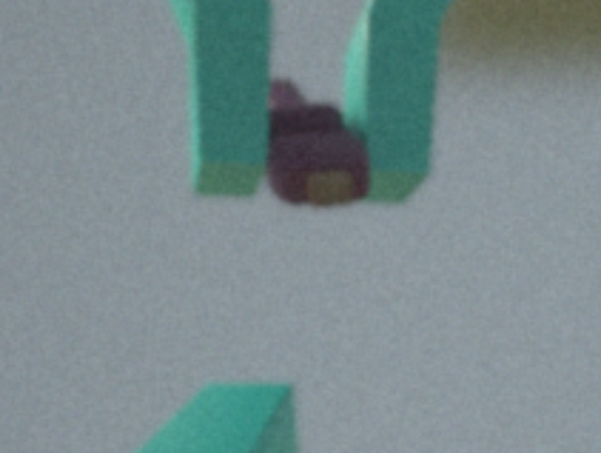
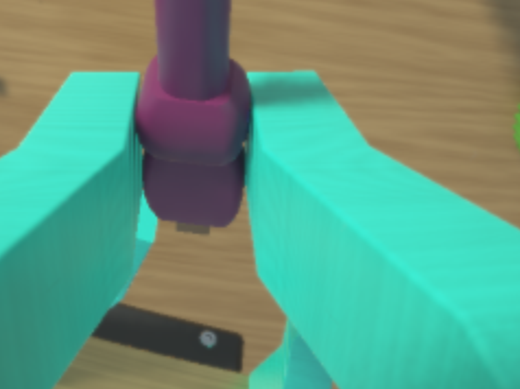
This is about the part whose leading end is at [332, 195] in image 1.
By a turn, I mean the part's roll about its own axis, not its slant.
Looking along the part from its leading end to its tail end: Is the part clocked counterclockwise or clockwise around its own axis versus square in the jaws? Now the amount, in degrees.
Counterclockwise, 8 degrees
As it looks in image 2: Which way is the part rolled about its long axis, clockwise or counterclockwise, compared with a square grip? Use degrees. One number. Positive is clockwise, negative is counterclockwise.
8
